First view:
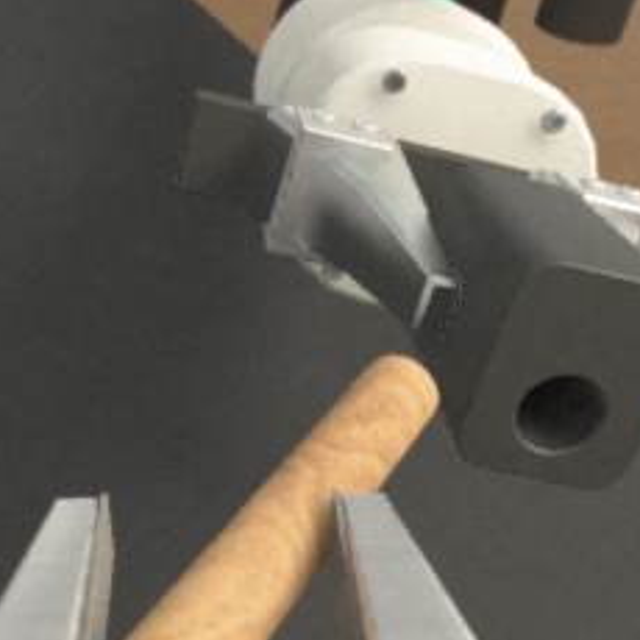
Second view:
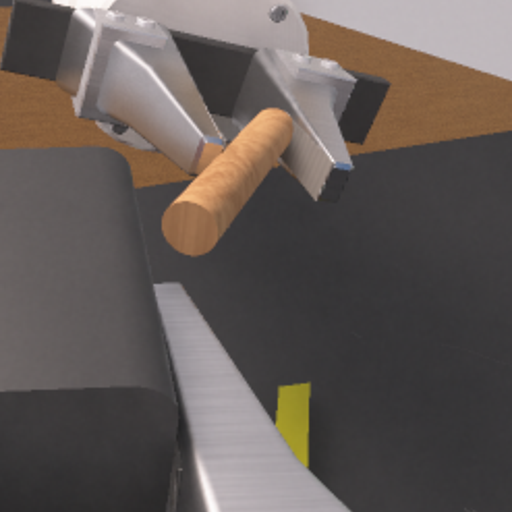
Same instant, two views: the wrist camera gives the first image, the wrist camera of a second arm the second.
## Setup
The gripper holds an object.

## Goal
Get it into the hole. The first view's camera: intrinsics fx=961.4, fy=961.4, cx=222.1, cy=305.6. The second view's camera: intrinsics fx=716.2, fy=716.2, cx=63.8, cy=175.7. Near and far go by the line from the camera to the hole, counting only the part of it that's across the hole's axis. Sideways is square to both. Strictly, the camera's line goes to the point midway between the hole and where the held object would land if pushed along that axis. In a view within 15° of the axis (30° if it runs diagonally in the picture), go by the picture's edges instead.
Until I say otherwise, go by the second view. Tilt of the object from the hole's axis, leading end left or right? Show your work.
Leading end at (189, 228)
50 mm back along its center line: (263, 141)
If it were straight, that would be at (149, 85)
The difference has a component of 104.9 px right
At about 4.48 px/mm, that's 104.9 / 4.48 = 23.4 mm
Its rear end leans asin(23.4 / 50) = 28° that way, so its leading end points left
=> Left

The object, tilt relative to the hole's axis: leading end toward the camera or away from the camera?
Toward
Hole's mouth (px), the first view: (560, 415)
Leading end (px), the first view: (400, 390)
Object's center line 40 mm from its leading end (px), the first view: (239, 590)
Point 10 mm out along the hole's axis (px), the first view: (587, 456)
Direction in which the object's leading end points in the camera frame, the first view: [0.53, -0.42, 0.73]
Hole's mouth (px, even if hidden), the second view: (49, 252)
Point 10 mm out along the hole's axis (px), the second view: (48, 214)
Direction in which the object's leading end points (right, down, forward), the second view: [-0.48, 0.34, -0.81]
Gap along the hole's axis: 4.0 mm
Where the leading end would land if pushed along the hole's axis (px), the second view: (193, 244)
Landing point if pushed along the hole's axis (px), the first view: (395, 374)

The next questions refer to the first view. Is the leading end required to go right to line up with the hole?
Yes

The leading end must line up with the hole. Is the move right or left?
Right
